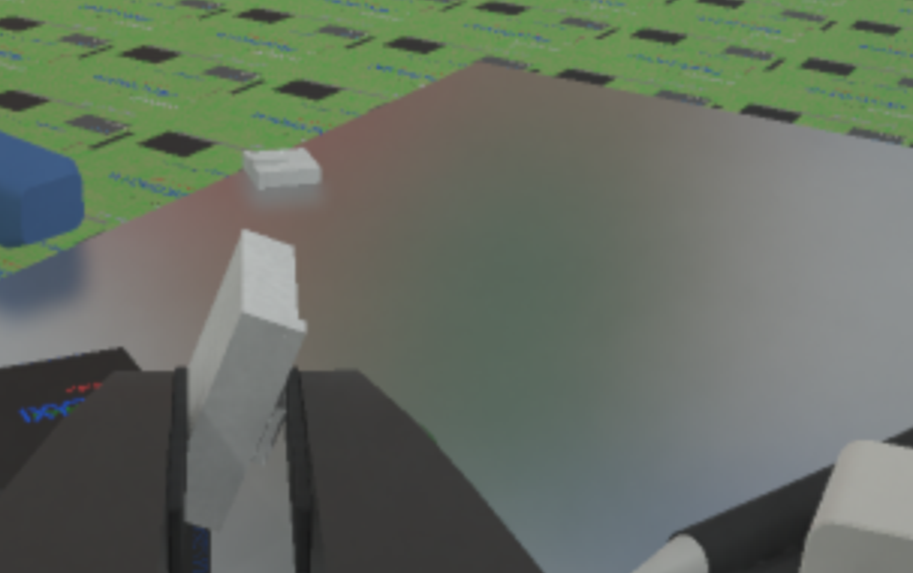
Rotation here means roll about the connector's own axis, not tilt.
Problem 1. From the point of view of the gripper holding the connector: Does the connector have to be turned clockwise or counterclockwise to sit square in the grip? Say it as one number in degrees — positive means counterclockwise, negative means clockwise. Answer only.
20
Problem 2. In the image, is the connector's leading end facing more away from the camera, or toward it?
away
